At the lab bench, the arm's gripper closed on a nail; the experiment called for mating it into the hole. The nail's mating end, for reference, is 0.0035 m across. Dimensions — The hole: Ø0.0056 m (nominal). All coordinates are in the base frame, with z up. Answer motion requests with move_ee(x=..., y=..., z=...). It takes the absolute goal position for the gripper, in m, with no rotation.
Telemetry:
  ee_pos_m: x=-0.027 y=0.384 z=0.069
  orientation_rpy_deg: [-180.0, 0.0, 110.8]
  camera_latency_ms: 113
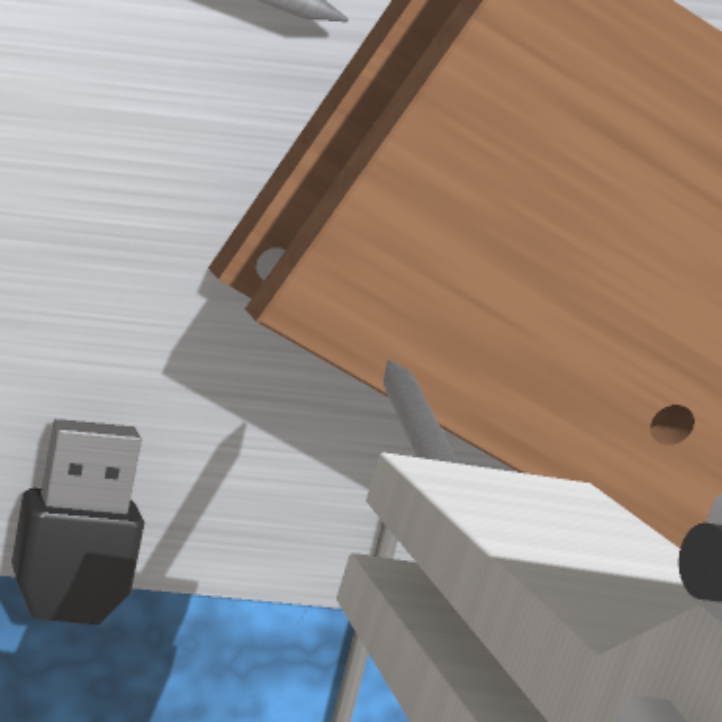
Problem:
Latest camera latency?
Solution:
113 ms
